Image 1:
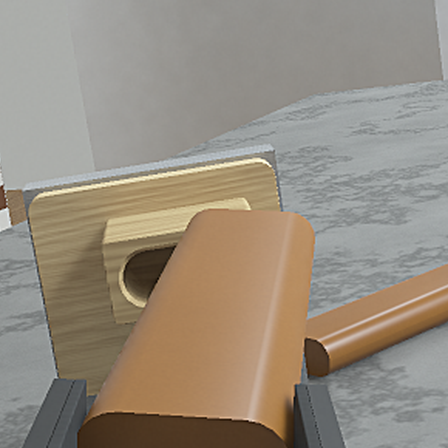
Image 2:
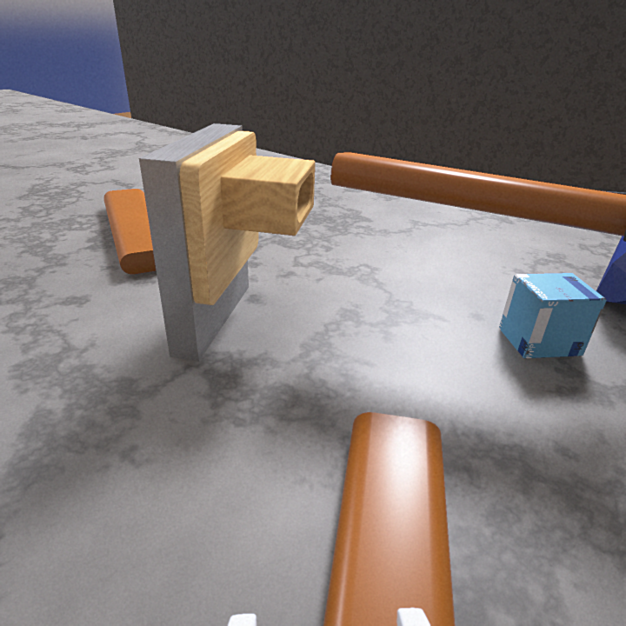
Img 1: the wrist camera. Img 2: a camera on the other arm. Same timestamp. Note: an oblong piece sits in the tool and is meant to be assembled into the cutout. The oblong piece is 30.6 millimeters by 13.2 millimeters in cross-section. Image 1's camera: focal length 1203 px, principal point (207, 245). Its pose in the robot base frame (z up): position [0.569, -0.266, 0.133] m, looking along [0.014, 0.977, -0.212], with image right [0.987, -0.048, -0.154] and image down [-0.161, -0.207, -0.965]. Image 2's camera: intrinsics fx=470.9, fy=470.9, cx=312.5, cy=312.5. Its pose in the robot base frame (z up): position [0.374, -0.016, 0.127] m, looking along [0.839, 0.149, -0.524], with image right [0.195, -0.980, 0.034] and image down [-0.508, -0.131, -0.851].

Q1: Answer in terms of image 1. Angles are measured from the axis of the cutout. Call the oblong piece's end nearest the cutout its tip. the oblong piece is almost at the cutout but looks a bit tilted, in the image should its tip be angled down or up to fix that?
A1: its tip should be angled down.
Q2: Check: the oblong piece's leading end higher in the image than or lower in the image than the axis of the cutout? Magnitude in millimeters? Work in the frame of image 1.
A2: Higher, 11 mm
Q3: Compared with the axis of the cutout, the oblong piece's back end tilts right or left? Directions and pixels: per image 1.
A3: Left
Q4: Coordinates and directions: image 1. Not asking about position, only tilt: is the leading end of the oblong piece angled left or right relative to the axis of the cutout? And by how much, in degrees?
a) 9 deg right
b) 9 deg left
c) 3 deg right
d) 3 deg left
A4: a
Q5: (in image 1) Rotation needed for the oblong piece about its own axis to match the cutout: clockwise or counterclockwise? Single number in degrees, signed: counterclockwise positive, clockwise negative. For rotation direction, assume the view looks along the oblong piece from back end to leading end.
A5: +10
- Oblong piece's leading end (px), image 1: (250, 237)
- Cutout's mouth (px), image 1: (184, 272)
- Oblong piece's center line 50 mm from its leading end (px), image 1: (230, 301)
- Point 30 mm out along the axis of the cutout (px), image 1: (188, 303)
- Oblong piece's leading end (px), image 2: (341, 168)
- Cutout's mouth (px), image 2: (305, 196)
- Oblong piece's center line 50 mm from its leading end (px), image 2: (456, 187)
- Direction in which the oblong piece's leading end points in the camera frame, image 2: [-0.93, -0.24, 0.27]
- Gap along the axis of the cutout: 12 mm
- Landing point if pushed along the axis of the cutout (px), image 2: (314, 166)
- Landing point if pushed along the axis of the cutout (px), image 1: (245, 227)
